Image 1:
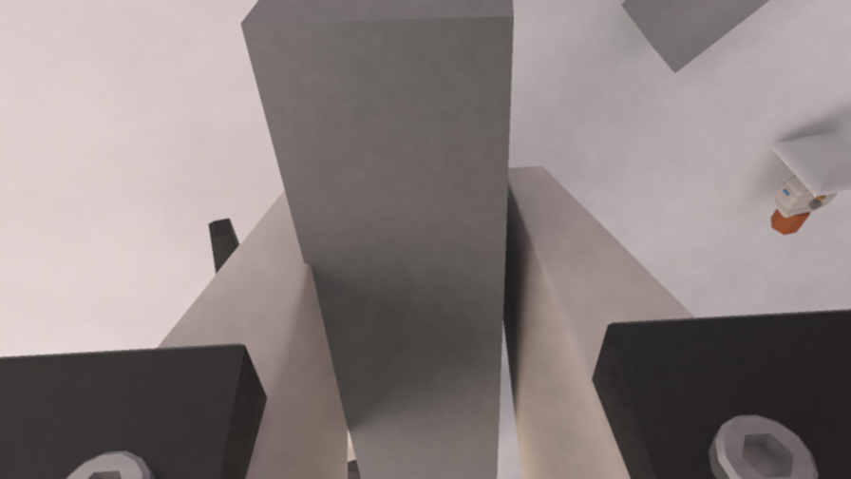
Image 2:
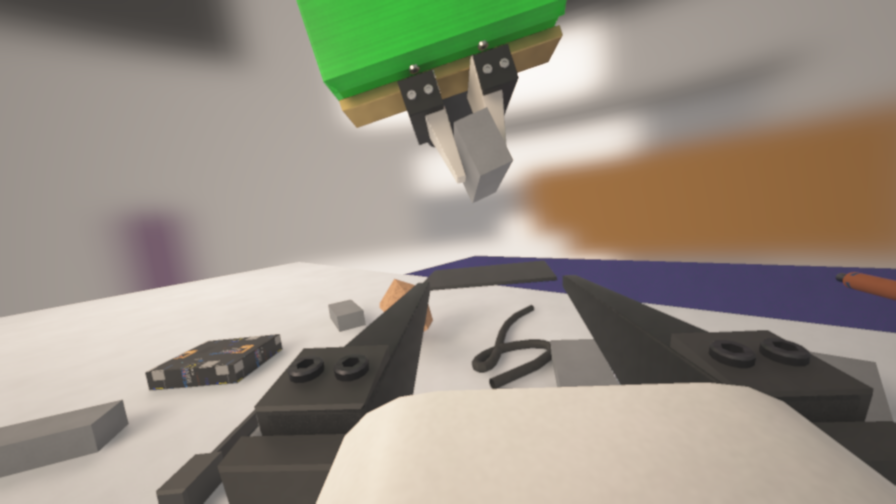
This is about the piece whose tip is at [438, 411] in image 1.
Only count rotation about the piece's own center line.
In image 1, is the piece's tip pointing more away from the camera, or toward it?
Away
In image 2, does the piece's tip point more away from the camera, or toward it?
Toward
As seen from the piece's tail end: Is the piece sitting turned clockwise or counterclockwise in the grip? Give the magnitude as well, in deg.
Clockwise, 7.1 degrees
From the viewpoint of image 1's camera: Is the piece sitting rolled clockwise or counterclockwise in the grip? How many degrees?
Clockwise, 7.1 degrees
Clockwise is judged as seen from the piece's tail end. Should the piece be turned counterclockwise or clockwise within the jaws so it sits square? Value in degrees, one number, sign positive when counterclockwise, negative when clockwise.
7.1
